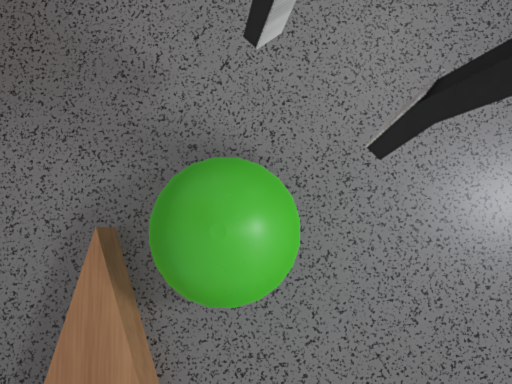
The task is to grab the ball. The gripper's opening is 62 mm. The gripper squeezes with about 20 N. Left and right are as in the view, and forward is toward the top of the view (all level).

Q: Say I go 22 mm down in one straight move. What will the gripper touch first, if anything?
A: Nothing
